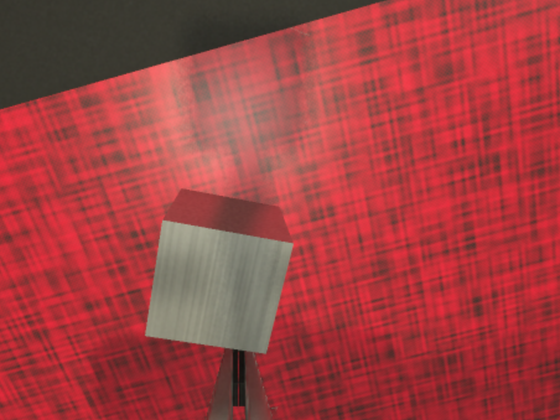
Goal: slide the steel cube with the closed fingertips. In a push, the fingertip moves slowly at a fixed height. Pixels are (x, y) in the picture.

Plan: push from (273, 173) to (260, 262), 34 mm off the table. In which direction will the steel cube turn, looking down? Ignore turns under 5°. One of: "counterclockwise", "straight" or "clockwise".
clockwise
